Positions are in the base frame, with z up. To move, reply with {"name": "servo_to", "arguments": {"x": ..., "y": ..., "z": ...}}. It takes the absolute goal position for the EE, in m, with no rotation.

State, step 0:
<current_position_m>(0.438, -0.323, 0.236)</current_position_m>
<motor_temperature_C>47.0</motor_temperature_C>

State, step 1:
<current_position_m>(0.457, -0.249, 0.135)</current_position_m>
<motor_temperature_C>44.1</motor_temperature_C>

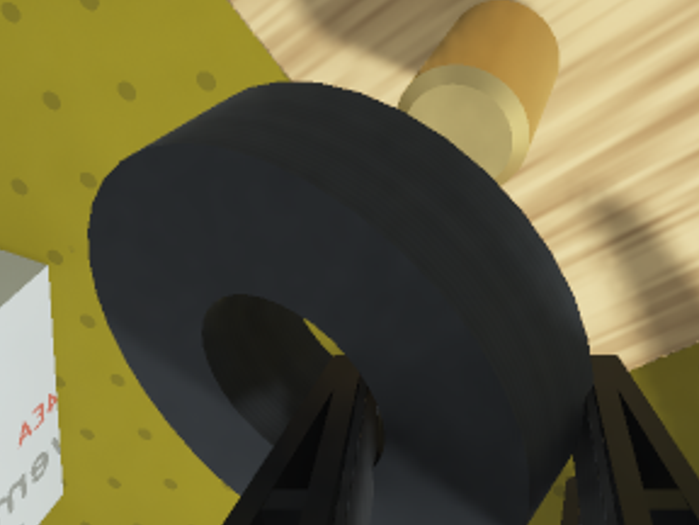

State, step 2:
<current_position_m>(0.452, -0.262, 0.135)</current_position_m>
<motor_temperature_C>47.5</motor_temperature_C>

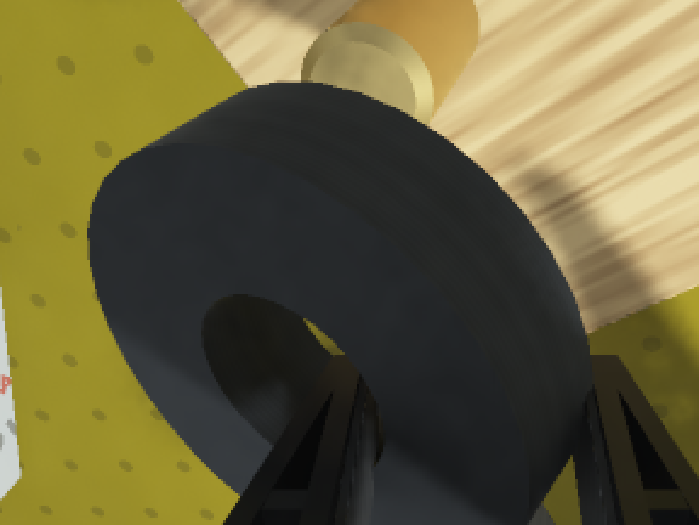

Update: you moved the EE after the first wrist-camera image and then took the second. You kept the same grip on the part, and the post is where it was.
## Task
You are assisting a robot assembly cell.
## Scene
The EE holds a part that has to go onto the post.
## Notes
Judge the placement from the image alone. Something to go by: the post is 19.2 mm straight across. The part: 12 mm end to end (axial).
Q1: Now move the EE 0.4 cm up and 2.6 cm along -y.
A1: {"name": "servo_to", "arguments": {"x": 0.452, "y": -0.288, "z": 0.139}}
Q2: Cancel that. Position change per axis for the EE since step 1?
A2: (-0.005, -0.013, 0.000)
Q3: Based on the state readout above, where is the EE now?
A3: (0.452, -0.262, 0.135)
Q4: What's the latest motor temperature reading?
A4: 47.5 C
